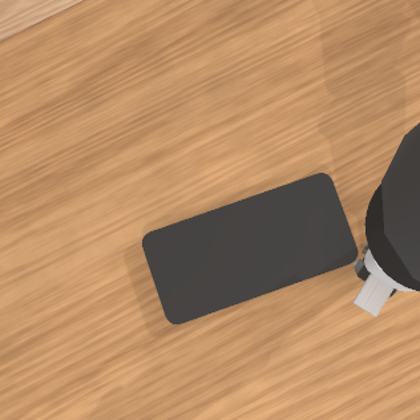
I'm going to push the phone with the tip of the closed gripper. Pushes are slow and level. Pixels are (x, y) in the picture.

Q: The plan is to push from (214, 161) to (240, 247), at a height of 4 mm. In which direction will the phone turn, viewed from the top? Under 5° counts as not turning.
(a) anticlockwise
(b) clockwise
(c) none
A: a
